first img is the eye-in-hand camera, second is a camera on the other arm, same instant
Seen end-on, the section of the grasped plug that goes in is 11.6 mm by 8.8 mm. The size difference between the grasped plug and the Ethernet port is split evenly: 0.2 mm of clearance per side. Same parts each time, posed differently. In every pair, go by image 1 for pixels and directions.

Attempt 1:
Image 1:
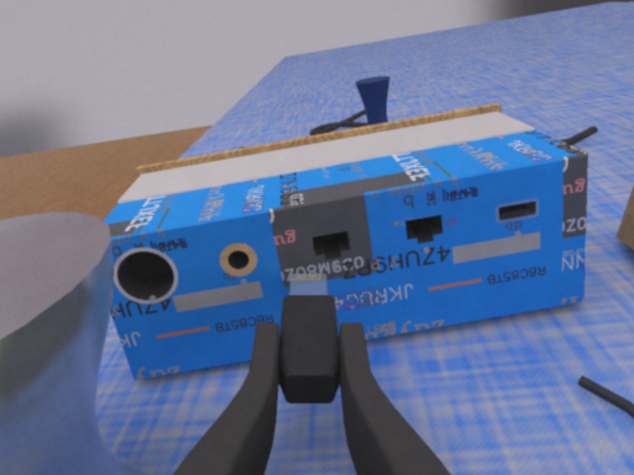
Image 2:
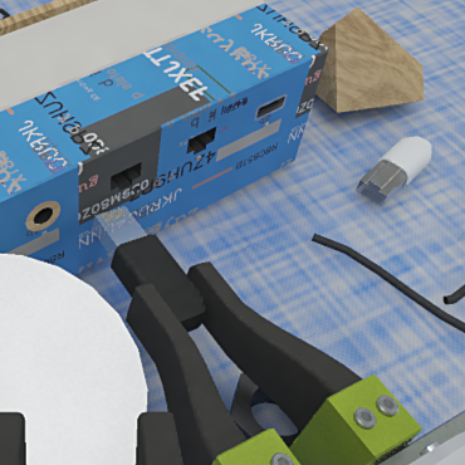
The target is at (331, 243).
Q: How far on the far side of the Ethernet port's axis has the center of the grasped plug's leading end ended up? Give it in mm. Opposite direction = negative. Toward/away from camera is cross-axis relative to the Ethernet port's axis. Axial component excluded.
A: 10
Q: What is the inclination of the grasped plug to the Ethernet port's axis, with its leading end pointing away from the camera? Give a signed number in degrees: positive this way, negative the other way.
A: -1
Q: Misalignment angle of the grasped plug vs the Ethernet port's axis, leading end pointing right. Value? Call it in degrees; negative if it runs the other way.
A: 3
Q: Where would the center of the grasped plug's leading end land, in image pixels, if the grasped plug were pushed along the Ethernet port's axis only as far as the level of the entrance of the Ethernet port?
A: (307, 275)
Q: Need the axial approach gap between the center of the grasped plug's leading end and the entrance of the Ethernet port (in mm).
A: 4 mm

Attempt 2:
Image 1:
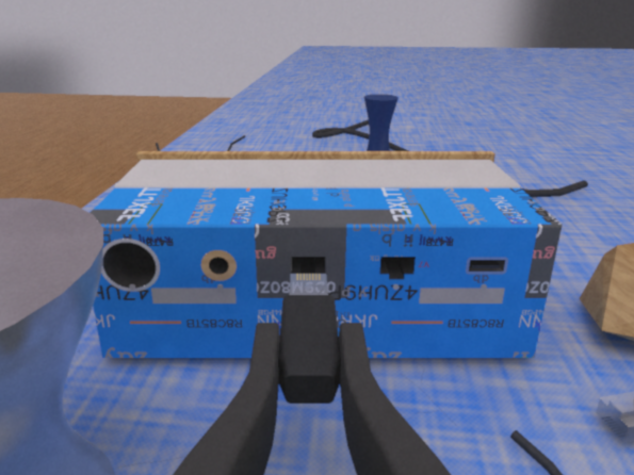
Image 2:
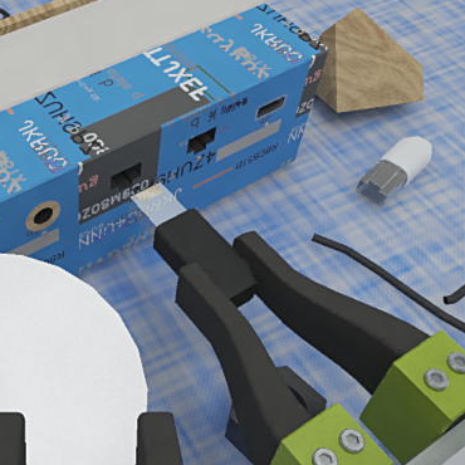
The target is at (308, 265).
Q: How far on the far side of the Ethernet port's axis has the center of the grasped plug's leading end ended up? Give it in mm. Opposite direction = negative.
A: 0
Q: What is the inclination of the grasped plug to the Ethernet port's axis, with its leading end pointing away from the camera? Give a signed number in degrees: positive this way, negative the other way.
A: 0
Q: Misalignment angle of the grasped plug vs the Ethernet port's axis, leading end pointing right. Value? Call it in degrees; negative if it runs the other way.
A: 0
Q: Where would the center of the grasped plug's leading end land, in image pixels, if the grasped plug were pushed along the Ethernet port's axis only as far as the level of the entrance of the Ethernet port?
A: (308, 265)
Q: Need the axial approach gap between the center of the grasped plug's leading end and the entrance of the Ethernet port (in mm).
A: 10 mm

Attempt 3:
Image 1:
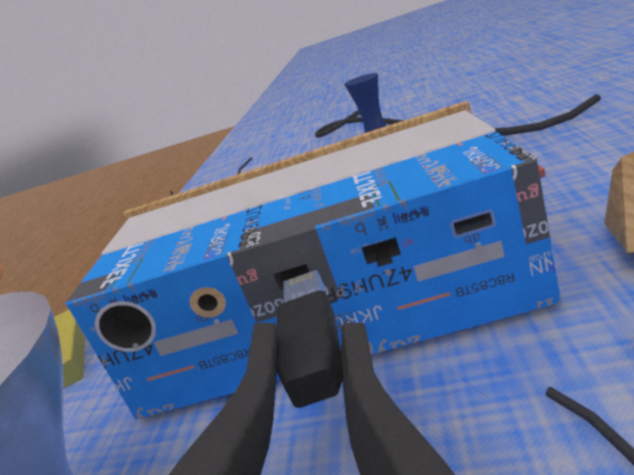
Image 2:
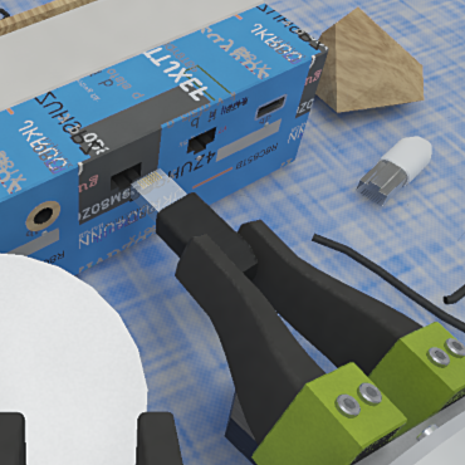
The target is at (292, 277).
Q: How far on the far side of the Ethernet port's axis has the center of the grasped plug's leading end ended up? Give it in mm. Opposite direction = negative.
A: -1
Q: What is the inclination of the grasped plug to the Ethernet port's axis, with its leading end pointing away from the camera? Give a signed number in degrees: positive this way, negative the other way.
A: 1
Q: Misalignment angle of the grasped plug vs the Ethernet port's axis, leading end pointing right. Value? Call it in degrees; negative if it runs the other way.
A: -1
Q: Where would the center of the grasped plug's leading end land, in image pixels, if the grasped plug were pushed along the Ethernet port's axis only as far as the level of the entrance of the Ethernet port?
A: (303, 274)
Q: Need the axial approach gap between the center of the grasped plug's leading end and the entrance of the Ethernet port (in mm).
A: 5 mm

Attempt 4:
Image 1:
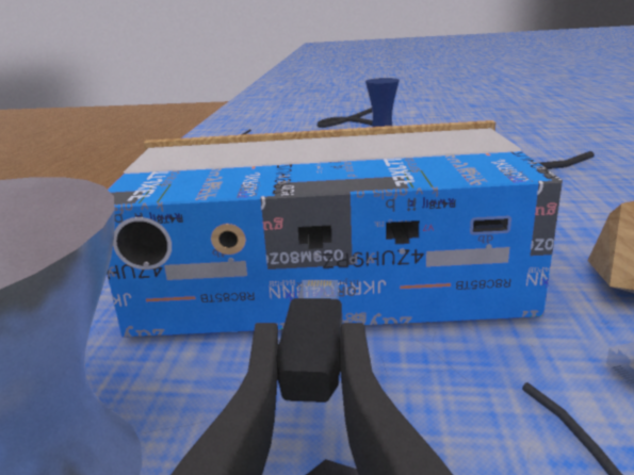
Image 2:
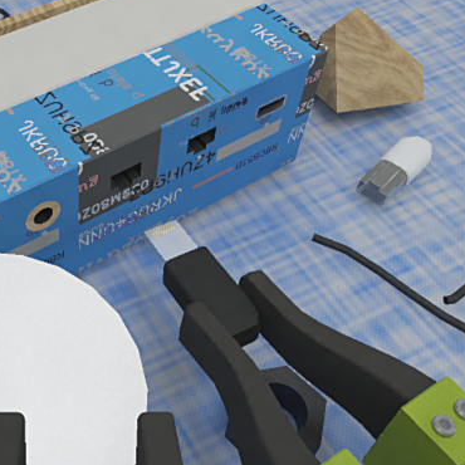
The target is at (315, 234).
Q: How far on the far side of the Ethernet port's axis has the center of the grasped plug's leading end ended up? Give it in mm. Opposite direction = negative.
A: 11
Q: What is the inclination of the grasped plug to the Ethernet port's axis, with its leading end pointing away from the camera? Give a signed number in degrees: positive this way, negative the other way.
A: 5
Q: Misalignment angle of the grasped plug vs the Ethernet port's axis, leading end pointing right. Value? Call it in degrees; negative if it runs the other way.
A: 6
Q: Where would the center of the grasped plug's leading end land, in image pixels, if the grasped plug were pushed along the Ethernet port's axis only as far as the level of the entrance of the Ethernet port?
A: (319, 260)
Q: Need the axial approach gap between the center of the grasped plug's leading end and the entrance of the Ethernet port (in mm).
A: 18 mm
